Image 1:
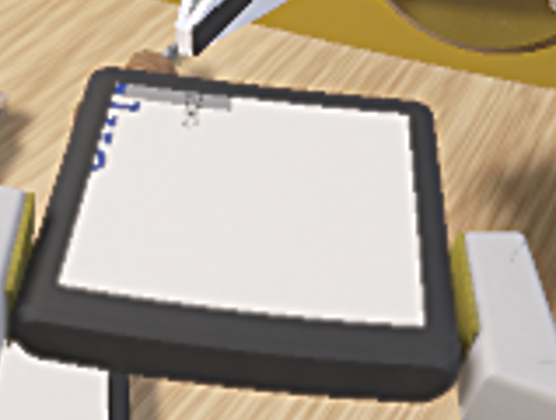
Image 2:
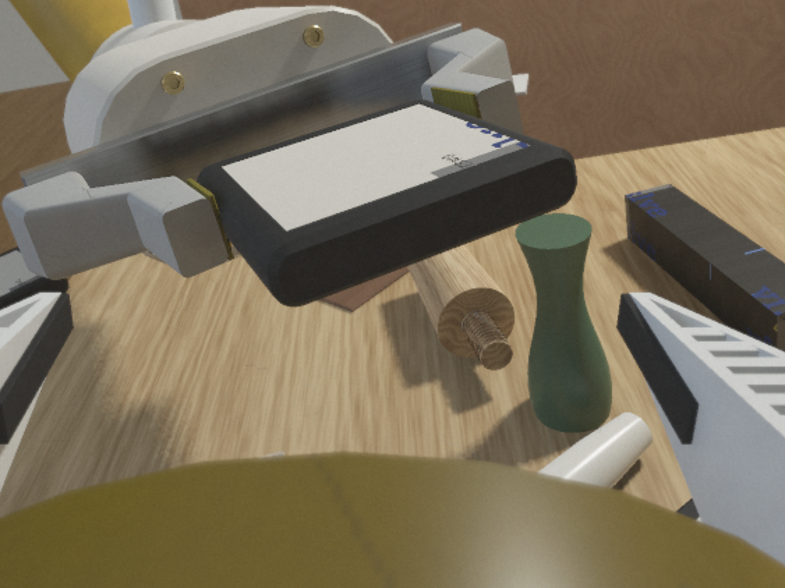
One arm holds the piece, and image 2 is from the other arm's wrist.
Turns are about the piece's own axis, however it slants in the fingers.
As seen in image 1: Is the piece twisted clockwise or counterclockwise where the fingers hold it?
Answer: Counterclockwise
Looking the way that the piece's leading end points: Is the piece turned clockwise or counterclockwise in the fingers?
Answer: Counterclockwise
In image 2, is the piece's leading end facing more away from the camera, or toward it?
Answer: Toward
